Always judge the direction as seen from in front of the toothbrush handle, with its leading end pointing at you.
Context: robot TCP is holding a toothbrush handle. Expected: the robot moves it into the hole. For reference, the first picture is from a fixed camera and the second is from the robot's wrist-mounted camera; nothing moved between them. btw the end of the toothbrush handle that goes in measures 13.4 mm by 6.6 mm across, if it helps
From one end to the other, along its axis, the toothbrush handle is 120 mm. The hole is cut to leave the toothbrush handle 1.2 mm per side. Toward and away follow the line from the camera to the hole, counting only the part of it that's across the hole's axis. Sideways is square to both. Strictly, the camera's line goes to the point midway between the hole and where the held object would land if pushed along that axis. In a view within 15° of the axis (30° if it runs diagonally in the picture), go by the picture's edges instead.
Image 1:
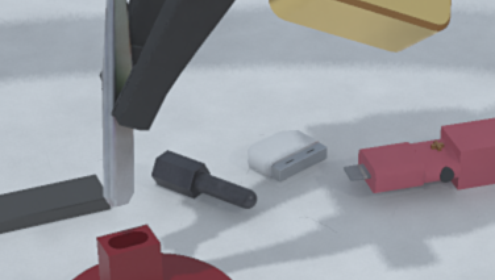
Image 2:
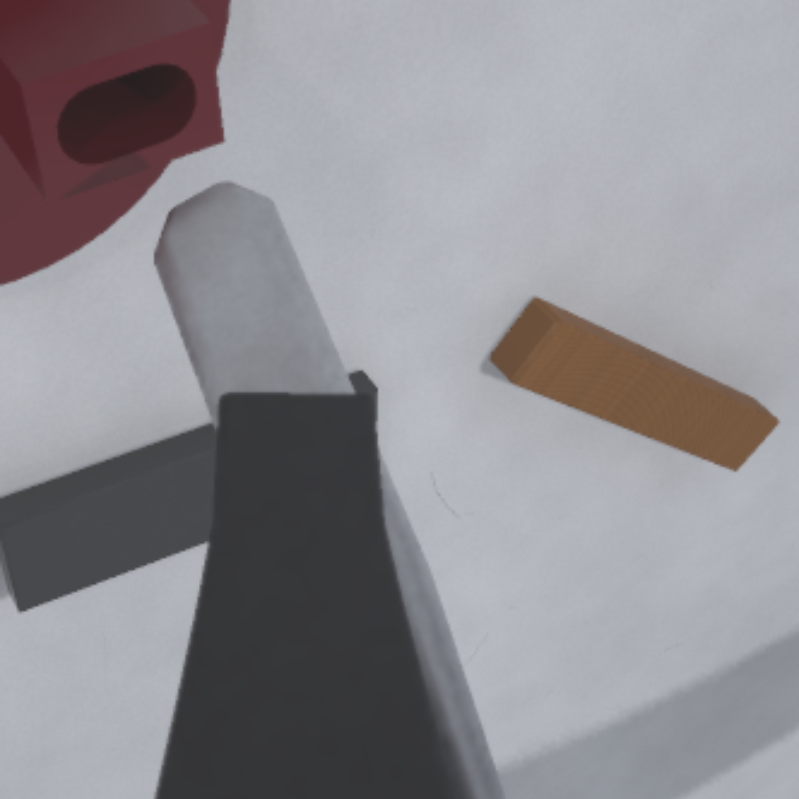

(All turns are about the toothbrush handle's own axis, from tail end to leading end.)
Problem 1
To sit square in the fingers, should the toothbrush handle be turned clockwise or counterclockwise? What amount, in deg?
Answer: 29.8 degrees counterclockwise
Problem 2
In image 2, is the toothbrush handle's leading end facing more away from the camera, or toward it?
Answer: away
